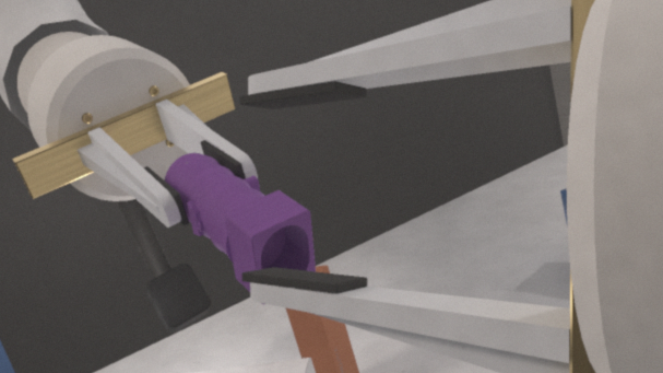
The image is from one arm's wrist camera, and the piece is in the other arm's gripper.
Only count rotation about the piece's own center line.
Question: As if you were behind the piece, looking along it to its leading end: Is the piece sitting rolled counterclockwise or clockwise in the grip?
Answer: counterclockwise
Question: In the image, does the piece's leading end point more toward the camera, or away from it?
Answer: toward
